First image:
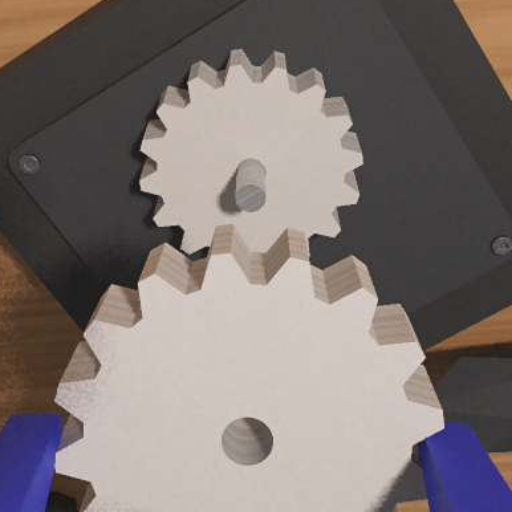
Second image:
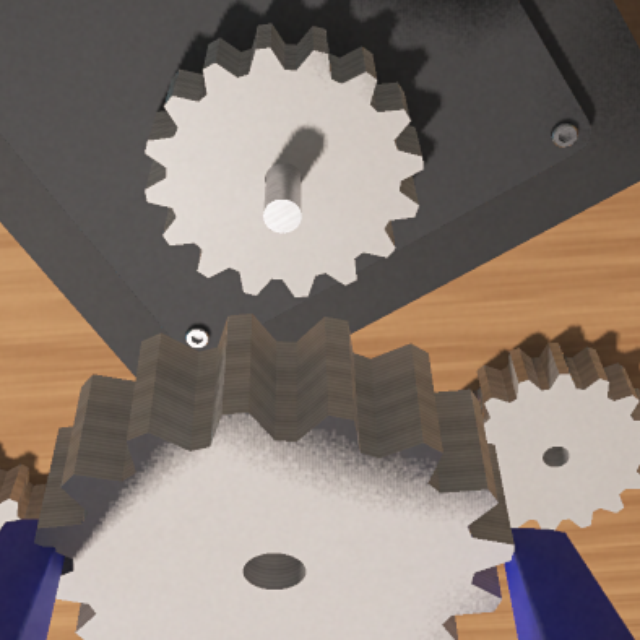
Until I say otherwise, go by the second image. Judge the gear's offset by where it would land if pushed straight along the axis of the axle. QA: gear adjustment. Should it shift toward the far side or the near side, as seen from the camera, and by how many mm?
Far side, 1.4 mm
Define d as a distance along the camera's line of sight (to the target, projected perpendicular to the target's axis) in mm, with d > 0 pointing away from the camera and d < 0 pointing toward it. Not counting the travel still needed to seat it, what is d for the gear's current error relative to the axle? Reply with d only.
-1.4
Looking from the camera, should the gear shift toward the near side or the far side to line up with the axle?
Far side
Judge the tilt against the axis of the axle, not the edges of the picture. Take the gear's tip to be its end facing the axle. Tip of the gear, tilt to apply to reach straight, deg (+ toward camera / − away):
-10°
